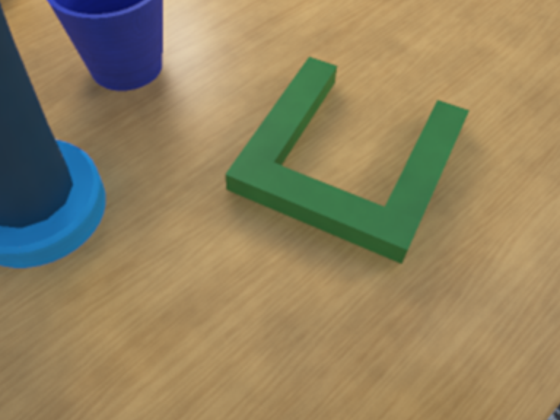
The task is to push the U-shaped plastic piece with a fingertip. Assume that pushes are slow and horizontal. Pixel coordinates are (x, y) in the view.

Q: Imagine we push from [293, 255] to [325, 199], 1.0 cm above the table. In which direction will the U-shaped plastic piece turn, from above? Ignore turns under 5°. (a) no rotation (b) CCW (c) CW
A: a
